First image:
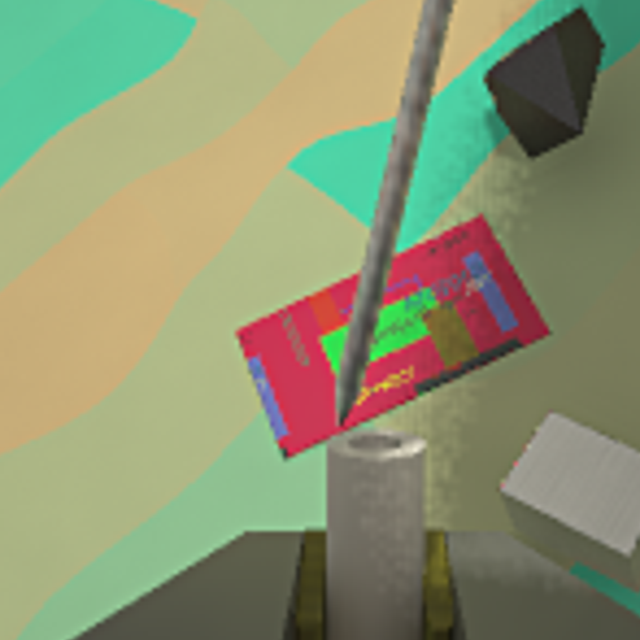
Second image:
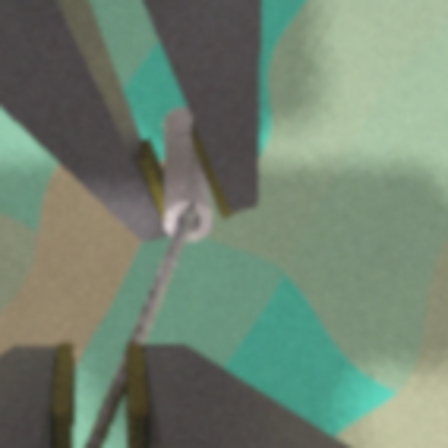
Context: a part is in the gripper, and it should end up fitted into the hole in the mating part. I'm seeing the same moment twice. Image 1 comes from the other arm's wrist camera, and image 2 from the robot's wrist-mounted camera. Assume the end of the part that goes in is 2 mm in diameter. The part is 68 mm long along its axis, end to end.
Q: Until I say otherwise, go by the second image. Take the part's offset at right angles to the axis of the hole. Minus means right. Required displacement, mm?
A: 1 mm
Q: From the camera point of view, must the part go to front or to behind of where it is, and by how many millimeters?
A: To behind, 5 mm
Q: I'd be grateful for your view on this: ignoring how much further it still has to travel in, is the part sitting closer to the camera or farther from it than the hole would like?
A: closer
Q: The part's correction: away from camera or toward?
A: Away from the camera.
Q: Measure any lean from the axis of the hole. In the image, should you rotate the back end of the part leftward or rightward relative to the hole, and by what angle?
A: Rightward, 13.3°
